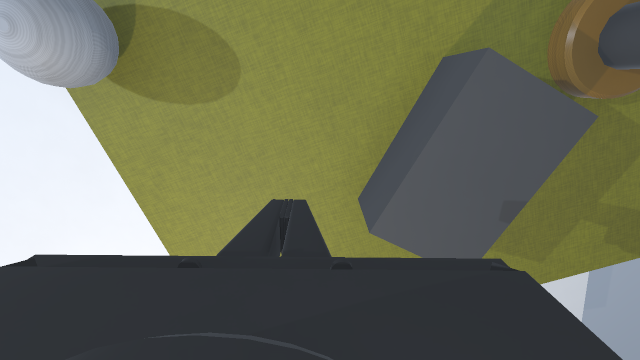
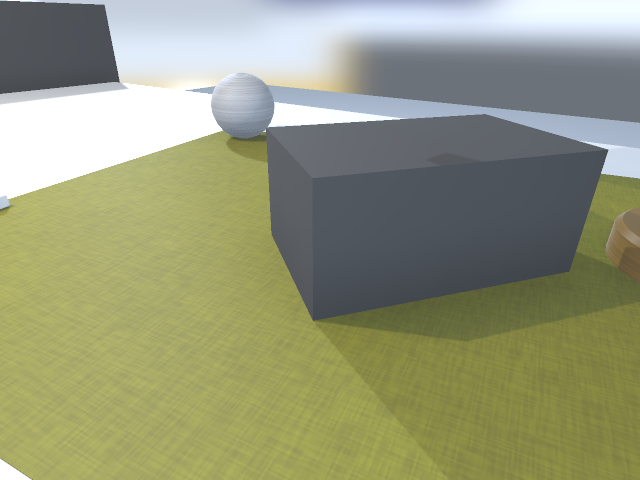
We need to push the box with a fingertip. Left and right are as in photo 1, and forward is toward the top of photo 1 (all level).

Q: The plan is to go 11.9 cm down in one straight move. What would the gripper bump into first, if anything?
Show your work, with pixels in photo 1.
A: Path of the gripper's tip: (289, 215) to (304, 149)
Height above the table: 14.8 cm to 2.9 cm
Nothing is in the way.
Answer: Nothing
